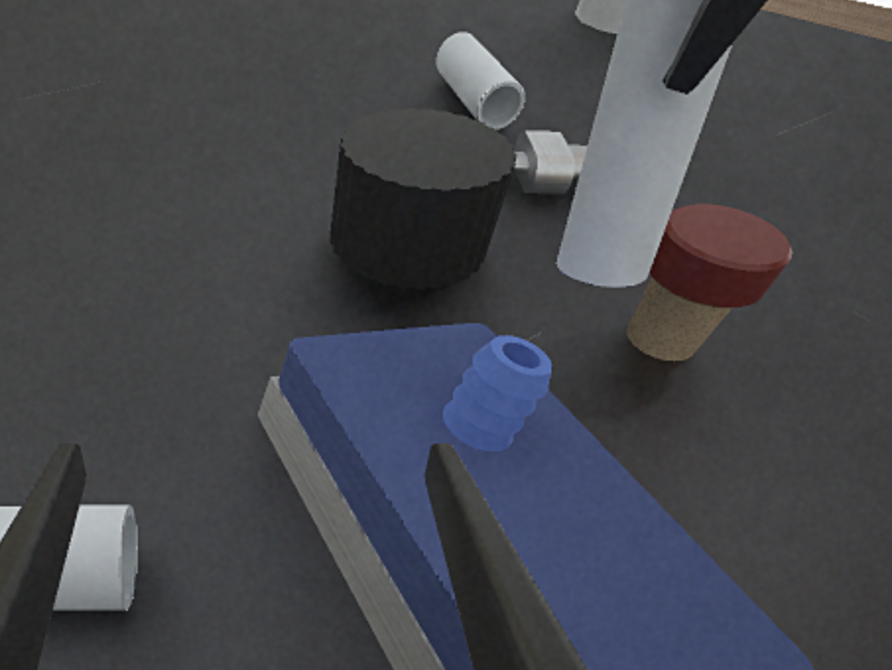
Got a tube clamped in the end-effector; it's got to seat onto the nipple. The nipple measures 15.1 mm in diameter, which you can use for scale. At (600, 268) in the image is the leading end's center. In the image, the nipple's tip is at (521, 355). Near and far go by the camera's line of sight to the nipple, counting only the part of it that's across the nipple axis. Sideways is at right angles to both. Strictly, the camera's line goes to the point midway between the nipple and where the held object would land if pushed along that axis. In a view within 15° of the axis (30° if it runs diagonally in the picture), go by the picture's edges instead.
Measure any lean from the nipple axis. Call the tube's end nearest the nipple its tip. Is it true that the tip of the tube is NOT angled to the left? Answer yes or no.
yes

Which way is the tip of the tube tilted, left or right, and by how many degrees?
Right, 15 degrees

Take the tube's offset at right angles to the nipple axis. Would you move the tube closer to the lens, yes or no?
Yes

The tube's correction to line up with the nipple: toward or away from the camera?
Toward

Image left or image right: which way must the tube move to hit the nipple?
Image left

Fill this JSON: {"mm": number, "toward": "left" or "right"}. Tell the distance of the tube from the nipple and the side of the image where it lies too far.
{"mm": 3.9, "toward": "right"}

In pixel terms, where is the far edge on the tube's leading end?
(609, 253)

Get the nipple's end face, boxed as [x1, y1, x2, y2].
[491, 335, 551, 375]

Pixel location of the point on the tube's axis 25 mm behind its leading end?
(636, 154)

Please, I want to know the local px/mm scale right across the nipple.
5.6

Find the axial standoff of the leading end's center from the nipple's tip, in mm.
3.8

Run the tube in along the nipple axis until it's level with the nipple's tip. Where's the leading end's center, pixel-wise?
(591, 283)

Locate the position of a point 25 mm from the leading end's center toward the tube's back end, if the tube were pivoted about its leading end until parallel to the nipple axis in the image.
(671, 162)
